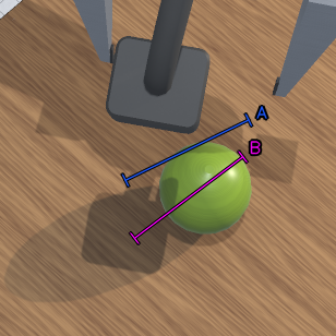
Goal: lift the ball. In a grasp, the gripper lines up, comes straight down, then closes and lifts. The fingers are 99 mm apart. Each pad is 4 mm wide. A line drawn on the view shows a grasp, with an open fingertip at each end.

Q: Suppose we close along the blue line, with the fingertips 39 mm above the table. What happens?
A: A finger catches its edge, and pushes it aside.
